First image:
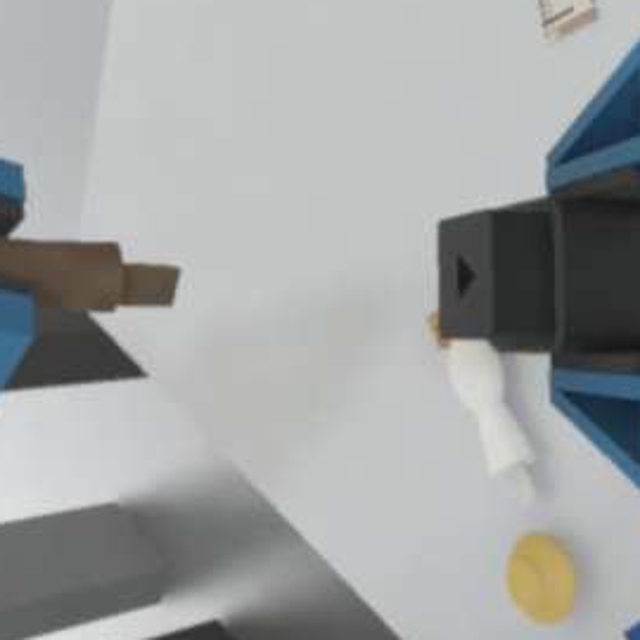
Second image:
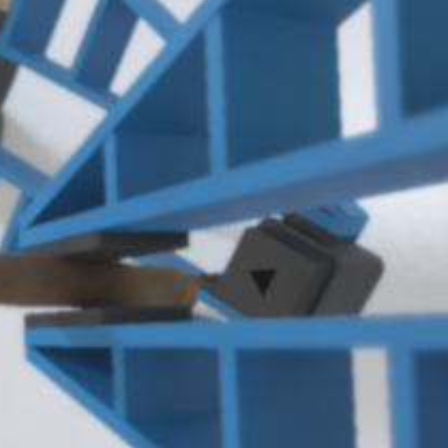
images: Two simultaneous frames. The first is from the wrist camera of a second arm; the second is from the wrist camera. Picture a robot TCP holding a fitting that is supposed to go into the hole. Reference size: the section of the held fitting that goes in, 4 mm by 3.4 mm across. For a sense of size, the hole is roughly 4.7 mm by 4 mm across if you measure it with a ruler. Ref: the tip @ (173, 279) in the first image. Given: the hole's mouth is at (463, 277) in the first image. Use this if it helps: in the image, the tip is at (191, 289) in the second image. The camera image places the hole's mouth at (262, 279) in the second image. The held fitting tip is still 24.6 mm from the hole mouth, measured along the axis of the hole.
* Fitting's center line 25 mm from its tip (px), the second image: (38, 281)
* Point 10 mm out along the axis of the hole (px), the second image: (229, 279)
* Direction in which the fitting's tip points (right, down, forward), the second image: [0.72, 0.02, 0.69]
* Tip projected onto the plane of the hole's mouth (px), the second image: (280, 287)
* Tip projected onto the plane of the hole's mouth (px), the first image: (450, 281)
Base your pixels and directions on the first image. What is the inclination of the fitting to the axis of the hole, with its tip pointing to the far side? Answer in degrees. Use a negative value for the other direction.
8.1
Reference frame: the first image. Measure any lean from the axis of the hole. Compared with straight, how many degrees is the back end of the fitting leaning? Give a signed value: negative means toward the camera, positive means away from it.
-8.1°
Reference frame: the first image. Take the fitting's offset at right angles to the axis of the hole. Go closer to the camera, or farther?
Closer.
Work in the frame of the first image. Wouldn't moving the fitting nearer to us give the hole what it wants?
Yes
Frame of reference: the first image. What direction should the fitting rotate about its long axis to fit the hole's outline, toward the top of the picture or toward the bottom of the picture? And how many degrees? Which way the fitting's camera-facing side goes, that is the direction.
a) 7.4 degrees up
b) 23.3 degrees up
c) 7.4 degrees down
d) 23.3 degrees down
d
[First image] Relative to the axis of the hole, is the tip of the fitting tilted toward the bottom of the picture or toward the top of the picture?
Down
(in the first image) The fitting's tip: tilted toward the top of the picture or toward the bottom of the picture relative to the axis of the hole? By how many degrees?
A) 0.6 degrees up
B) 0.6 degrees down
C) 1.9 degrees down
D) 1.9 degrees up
C
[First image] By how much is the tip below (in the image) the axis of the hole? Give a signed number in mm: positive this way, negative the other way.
0
